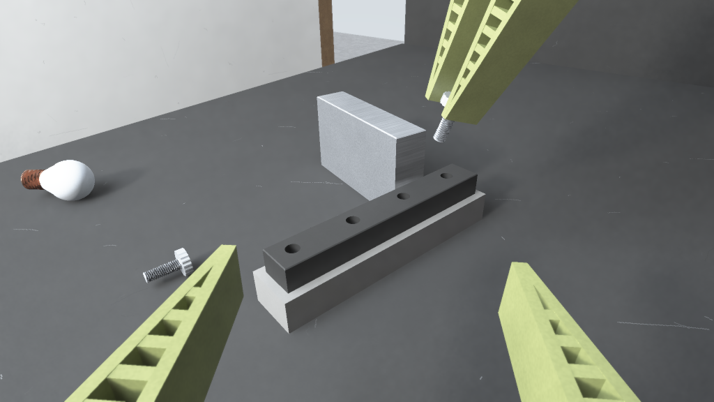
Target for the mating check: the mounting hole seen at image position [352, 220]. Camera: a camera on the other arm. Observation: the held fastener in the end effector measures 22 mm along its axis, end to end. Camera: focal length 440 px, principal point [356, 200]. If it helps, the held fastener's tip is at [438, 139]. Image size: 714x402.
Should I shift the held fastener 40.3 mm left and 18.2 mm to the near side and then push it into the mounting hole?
Not yet. Tilt the held fastener's rear end 20° left and 3° to the far side, pivoting on its tip. Then make that move, and guide it straight in.
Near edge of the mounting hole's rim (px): [352, 224]
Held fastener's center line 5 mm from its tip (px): [443, 130]
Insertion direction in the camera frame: [0.02, 0.86, 0.51]
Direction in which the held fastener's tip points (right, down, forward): [-0.31, 0.77, 0.56]
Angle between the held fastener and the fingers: 0°
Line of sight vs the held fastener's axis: 68°
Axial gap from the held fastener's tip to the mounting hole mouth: 35.5 mm
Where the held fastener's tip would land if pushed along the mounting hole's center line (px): [433, 203]
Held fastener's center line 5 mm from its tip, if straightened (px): [439, 129]
